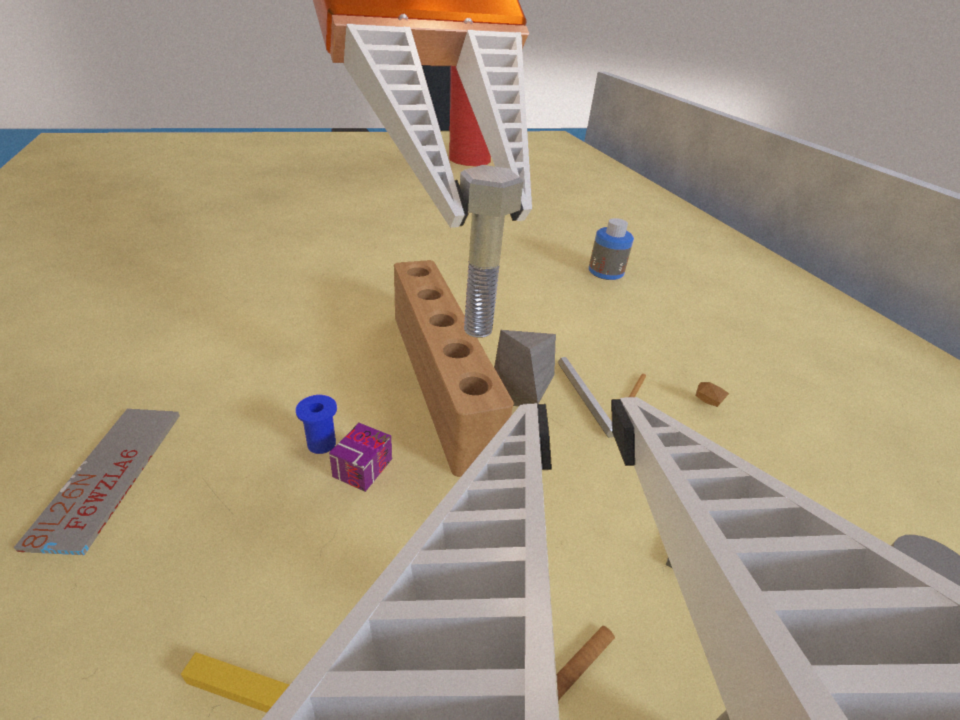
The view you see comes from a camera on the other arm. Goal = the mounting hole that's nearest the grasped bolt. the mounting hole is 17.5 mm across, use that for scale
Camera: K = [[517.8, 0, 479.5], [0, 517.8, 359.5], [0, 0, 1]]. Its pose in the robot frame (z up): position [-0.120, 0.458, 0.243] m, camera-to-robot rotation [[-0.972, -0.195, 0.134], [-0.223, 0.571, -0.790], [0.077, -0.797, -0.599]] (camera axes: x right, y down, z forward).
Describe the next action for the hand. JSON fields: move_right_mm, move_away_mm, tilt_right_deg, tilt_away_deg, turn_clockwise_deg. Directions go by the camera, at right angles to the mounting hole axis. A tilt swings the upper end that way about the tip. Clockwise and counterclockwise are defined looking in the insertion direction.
{"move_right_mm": 0.4, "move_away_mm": -0.4, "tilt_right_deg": 0, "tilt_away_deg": 0, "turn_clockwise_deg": 0}
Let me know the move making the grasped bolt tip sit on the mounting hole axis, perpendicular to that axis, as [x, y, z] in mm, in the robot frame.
[-0.5, 0.4, 0.0]
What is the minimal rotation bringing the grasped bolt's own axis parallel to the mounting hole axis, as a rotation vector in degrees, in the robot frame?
[0, 0, 0]
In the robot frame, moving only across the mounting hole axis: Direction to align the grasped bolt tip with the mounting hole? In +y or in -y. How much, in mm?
0.4 mm +y
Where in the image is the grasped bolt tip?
(478, 330)
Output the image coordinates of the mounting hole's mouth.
(474, 383)
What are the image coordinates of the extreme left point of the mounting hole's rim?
(459, 382)
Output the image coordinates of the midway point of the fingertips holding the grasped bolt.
(491, 218)
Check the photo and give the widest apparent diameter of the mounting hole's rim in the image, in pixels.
30
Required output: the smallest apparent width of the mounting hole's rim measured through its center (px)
19
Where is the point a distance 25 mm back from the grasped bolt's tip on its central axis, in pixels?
(481, 289)
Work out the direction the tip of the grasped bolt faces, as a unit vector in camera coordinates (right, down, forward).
[-0.08, 0.80, 0.60]
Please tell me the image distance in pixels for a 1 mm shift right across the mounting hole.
1.7
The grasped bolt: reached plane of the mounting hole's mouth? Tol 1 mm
no
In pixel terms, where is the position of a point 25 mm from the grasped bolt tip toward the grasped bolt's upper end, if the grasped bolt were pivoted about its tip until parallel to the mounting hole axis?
(481, 289)
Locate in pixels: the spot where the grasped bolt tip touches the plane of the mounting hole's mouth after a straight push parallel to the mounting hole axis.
(473, 382)
